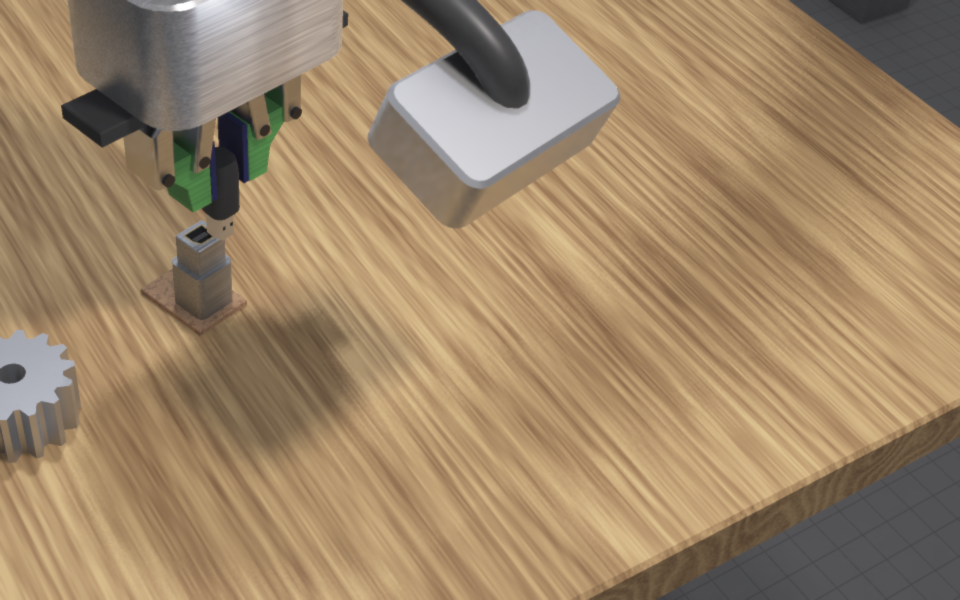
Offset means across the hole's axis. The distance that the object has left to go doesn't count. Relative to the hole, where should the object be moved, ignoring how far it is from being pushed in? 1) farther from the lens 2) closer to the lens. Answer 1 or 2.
1
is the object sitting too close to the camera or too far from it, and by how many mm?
too close to the camera, 9.6 mm
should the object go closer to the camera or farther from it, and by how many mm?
farther from the camera, 9.6 mm
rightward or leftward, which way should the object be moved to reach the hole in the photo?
leftward
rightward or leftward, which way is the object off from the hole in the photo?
rightward
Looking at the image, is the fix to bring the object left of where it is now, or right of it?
The fix is to bring it left.
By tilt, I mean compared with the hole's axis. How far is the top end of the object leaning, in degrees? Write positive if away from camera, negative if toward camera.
-2.1°
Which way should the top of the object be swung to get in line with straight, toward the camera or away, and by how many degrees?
Away from the camera, 2.1°
